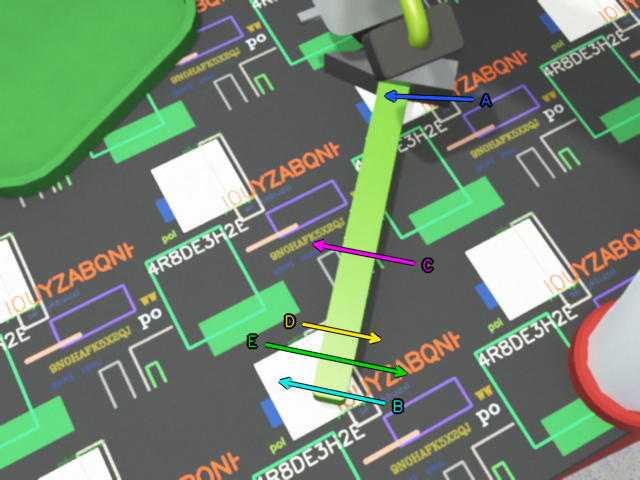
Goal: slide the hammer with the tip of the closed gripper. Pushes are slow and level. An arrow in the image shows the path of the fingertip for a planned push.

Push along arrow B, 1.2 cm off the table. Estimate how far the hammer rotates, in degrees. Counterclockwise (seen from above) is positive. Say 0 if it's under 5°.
-12
